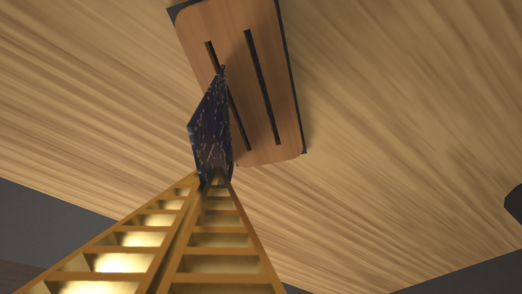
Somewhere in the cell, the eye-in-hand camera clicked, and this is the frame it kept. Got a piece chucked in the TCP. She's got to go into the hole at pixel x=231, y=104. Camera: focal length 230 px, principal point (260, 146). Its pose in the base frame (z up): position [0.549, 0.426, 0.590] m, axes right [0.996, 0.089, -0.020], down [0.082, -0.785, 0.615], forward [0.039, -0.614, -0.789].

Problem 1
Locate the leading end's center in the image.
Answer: (229, 121)
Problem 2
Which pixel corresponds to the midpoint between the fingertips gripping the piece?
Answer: (211, 170)
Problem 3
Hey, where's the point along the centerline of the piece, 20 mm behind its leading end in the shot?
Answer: (222, 141)
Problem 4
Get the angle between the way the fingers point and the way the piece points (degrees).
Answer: 12.9
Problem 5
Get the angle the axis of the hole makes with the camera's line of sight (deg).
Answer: 28.7
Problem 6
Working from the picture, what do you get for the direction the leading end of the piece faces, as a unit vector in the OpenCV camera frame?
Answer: [0.06, -0.62, 0.78]
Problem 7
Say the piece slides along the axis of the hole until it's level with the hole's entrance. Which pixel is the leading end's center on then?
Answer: (229, 120)
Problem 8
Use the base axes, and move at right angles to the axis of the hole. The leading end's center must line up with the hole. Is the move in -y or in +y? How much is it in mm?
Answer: 10.8 mm +y
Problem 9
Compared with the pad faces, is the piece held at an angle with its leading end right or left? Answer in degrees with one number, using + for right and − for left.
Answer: 2.8
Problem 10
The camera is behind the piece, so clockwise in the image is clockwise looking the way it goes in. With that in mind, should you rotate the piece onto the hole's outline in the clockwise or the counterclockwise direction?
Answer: Rotate it in the counterclockwise direction.
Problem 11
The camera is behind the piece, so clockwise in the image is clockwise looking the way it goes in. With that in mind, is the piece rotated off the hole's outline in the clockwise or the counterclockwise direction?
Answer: It's rotated off in the clockwise direction.
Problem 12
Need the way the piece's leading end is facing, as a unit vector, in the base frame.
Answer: [0.04, 0.01, -1.00]
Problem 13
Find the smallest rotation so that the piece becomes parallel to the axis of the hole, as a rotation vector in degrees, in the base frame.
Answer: [-1, 2, 0]
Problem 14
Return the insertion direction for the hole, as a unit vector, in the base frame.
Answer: [0.00, 0.00, -1.00]
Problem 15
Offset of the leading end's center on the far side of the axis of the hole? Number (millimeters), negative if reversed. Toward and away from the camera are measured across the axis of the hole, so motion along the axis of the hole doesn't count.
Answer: 10.8
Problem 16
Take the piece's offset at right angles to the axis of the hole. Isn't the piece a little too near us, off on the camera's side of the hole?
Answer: No
